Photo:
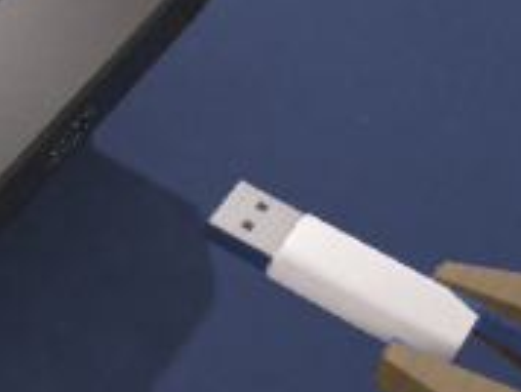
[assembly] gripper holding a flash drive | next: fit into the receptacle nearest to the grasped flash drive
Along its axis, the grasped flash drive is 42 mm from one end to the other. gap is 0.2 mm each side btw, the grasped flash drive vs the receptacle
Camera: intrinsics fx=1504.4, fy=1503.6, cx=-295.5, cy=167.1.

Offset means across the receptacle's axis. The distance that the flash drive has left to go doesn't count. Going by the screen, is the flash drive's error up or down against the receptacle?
The error is up on the screen.
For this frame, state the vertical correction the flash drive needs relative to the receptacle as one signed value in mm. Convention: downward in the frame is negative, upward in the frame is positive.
-1 mm
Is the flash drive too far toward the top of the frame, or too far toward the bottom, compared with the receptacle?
Too far toward the top
